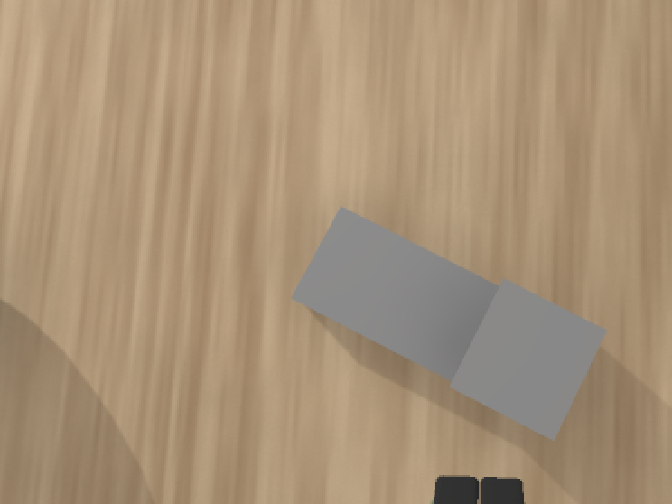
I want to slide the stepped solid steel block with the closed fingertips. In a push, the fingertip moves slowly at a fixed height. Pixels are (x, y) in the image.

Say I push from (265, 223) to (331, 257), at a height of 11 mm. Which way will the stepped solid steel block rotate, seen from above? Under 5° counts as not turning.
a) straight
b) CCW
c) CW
a
